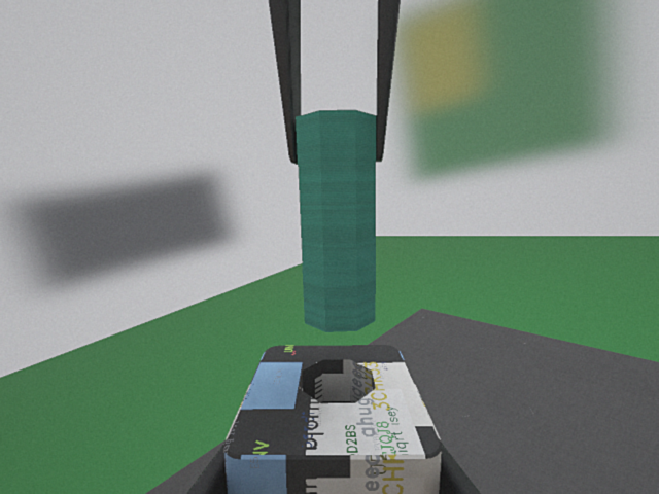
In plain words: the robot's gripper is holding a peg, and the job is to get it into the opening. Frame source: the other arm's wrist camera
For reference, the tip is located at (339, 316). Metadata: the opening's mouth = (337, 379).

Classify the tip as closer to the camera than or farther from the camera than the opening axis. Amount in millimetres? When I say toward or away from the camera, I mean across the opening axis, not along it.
farther, 6 mm
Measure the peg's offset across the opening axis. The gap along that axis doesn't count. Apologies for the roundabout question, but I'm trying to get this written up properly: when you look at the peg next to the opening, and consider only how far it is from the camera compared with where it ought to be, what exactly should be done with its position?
Move it closer to the camera
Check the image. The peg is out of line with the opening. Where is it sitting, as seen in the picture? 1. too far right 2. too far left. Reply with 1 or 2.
1
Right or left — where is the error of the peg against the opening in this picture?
Right
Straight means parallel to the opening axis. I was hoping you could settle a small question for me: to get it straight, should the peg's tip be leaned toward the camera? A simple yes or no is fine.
Yes
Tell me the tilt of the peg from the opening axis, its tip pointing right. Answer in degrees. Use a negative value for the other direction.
1.0
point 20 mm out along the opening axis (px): (336, 323)
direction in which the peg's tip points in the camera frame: [0.03, 0.98, 0.18]
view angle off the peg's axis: 66.3°
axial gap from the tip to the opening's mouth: 20 mm
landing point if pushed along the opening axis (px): (339, 369)
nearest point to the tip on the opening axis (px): (336, 322)
